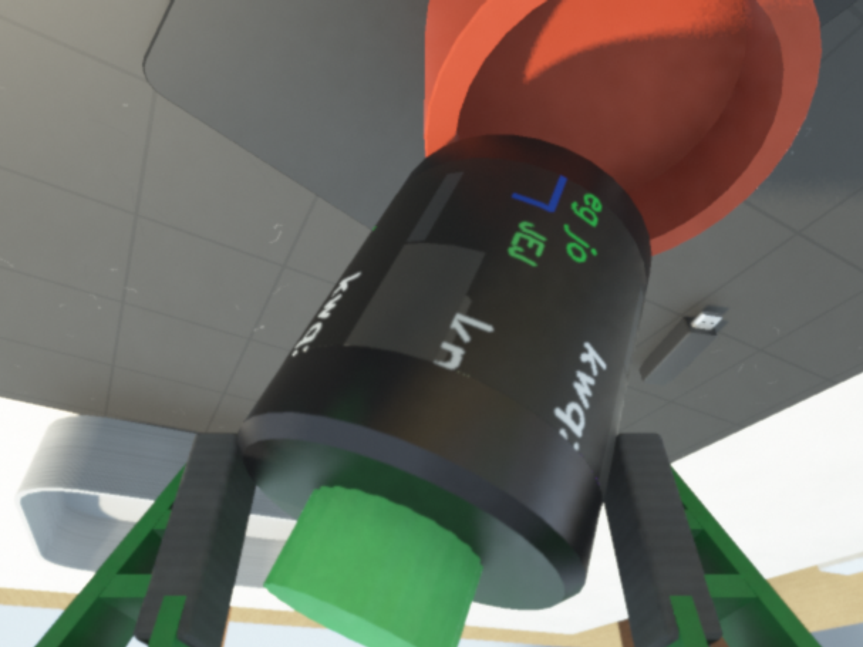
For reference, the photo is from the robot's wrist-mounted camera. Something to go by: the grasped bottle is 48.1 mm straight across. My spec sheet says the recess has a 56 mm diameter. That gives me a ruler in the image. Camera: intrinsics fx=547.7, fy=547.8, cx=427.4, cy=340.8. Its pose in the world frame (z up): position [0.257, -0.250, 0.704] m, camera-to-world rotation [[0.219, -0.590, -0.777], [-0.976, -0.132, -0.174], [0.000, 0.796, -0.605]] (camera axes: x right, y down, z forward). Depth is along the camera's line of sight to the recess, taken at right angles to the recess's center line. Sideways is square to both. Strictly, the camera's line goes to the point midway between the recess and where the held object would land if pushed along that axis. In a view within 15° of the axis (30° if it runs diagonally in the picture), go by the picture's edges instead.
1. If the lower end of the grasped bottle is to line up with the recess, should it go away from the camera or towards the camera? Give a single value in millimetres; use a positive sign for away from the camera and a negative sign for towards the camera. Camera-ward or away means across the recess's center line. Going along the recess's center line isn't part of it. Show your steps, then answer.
Leading end at [517, 246], recess at [609, 142]
Gap along the axis ≈ 11.4 mm
Pushed straight in, it lands at [511, 207]
Its miss has a component of 33.7 px away from the camera
Scale that way ≈ 4.23 px/mm
Offset = 33.7 / 4.23 = 8.0 mm
Answer: -8.0
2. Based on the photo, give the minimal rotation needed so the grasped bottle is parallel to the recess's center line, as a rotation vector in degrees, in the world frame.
[21, 5, 0]
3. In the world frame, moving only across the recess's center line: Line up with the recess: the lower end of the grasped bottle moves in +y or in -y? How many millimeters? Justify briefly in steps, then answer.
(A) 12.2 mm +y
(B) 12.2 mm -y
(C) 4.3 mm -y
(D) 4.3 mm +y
Move right ≈ 20.1 mm, along [0.56, -0.83, 0.00]
Move away from the camera ≈ -8.0 mm, along [-0.83, -0.56, 0.00]
y: 20.1 × -0.83 + -8.0 × -0.56 = -12.2 mm
Answer: B
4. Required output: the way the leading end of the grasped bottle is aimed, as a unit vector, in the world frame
[0.08, -0.36, -0.93]
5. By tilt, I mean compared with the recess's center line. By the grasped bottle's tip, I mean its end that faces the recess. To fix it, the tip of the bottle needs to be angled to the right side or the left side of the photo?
It needs to be angled to the left side.
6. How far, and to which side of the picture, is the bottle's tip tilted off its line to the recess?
20° to the right
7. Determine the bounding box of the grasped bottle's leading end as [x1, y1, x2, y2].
[410, 139, 639, 325]
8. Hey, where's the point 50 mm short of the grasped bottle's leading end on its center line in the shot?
[417, 479]
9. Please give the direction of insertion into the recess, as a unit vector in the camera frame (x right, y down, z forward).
[0.00, -0.80, 0.60]
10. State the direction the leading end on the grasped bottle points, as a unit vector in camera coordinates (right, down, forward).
[0.37, -0.74, 0.56]
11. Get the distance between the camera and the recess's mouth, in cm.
11.0 cm
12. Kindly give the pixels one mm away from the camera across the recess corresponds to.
4.7
